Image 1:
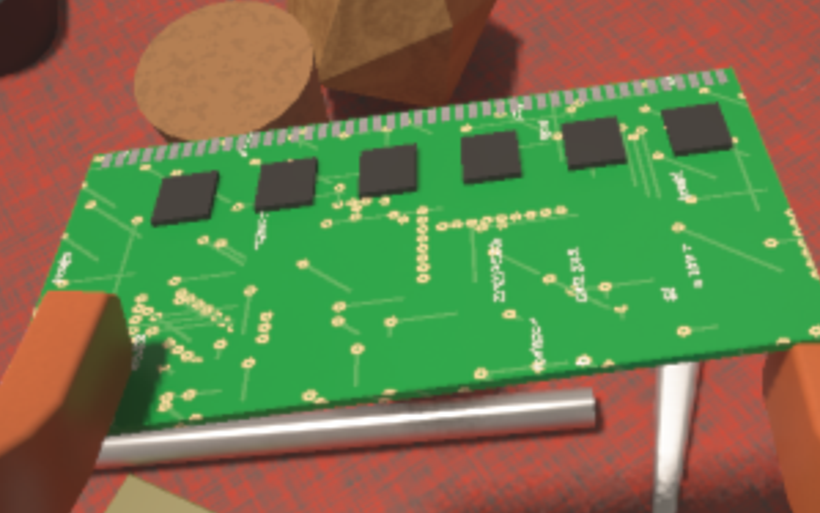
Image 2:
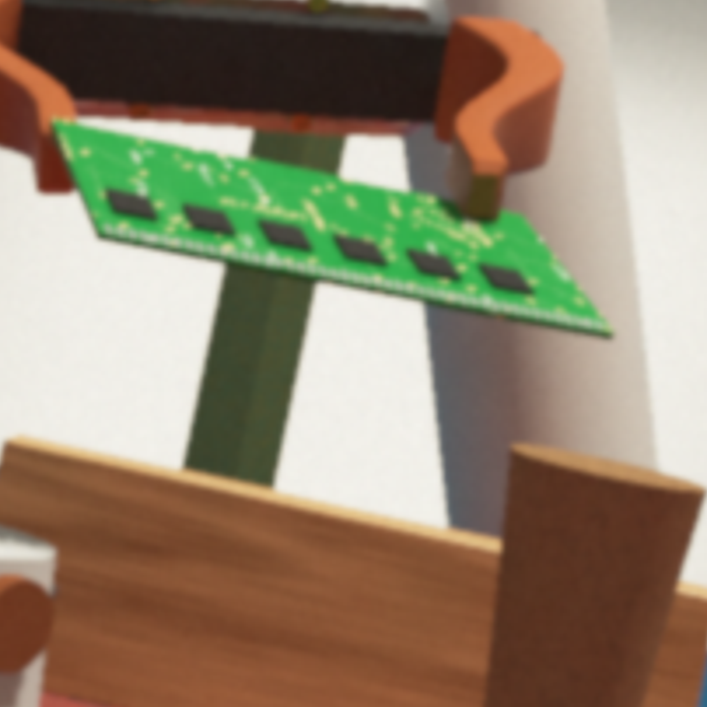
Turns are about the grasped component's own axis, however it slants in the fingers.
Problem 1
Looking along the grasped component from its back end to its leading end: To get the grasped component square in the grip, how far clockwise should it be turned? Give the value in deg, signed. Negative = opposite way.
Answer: +10
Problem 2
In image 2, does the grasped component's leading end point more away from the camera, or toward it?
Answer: toward
